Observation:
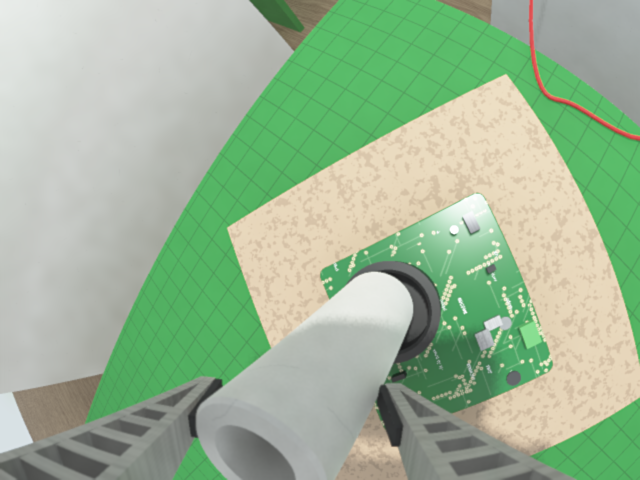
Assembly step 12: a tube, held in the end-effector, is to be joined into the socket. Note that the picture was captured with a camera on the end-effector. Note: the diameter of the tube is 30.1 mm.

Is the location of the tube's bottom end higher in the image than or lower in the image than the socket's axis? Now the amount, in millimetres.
Higher, 2.8 mm
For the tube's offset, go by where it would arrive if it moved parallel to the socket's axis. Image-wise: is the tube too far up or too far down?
Too far up
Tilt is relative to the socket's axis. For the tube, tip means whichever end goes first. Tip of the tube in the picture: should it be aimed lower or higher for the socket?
lower
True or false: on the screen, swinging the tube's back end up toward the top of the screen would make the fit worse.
False
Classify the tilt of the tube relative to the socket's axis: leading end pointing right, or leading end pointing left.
Right
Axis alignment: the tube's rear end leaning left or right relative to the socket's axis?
Left
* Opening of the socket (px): (387, 313)
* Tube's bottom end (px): (376, 307)
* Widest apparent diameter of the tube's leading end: 73 px
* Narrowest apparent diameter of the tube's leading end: 66 px
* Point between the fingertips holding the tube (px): (299, 393)
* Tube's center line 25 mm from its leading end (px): (357, 333)
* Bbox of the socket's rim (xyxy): [348, 272, 428, 352]
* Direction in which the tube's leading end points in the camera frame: [0.41, -0.17, 0.89]
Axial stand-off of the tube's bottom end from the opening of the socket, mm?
Can't tell exactly when looking along the axis: roughly 0 to 14 mm. A side view would settle it.
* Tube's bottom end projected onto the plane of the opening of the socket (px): (378, 306)
